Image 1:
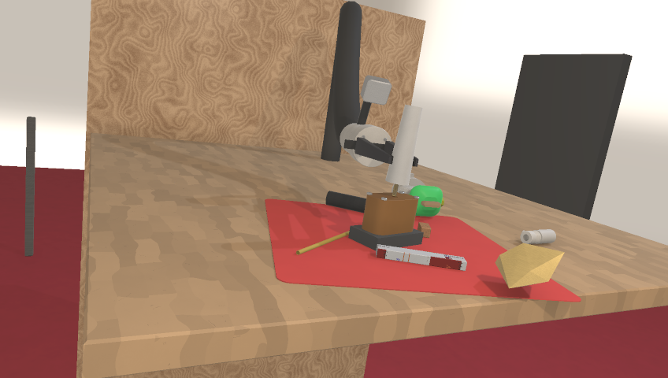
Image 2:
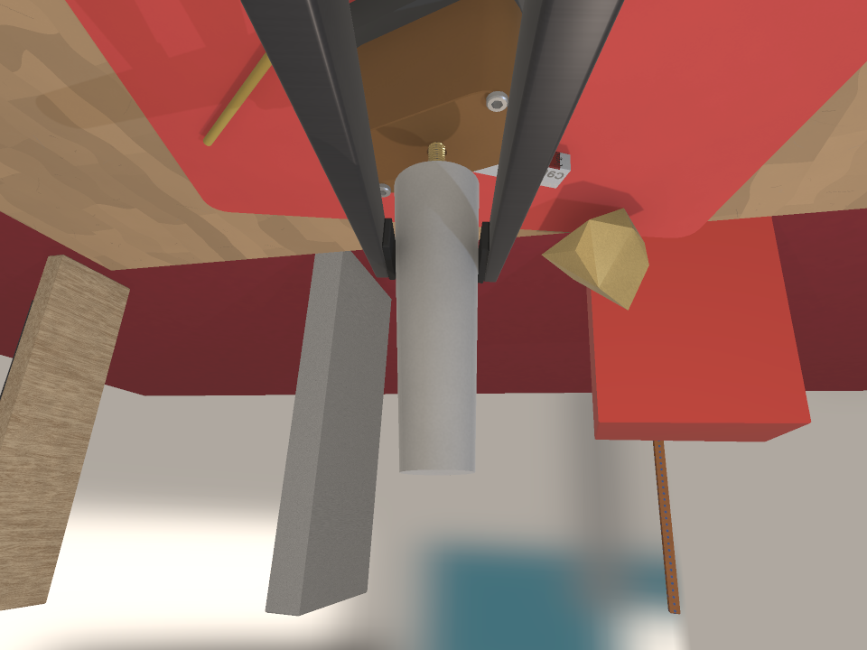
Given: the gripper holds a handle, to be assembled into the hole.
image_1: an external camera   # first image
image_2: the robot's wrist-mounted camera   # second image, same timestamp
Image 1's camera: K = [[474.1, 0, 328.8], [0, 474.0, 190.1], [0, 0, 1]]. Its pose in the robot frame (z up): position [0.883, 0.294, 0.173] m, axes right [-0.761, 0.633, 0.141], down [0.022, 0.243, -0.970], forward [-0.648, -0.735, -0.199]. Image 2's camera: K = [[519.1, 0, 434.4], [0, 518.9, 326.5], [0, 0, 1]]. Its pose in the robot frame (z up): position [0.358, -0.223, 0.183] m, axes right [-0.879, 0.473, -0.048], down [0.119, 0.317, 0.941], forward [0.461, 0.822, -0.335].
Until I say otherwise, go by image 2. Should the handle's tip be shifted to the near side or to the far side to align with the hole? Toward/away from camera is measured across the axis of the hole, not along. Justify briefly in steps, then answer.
Image 2: tip at [436, 147], hole at [436, 152]
Image 1: tip at [393, 195], hole at [394, 196]
Let g be the gap along the axis, d the offset away from image 2's camera, and s the offset to the right in image 2
s ≈ -0.1 mm
In image 2 it looks -1.8 mm out along the axis: 0.79 g + 0.62 d = -1.8
In image 1 it looks 0.9 mm out along the axis: 0.98 g - 0.18 d + 0.06 s = 0.9
Solving: g = 0.3 mm, d = -3.3 mm
Final answer: Far side

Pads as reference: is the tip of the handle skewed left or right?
Left

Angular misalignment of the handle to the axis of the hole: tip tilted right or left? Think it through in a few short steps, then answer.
Tip at [436, 147]
50 mm back along its center line: [436, 273]
If it were straight, that would be at [429, 273]
The difference has a component of 7.5 px right
At about 3.07 px/mm, that's 7.5 / 3.07 = 2.4 mm
Its rear end leans asin(2.4 / 50) = 3° that way, so its tip points left
Final answer: Left
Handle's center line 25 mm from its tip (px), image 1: [398, 176]
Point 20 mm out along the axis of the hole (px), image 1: [397, 180]
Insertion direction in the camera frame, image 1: [-0.14, 0.97, 0.20]
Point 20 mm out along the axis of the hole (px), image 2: [433, 199]
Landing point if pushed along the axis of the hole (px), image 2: [436, 146]
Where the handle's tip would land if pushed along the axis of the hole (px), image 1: [393, 195]

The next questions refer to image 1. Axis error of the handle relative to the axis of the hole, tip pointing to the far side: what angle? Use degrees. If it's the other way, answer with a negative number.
-1

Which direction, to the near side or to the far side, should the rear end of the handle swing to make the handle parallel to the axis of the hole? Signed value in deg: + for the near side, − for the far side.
1
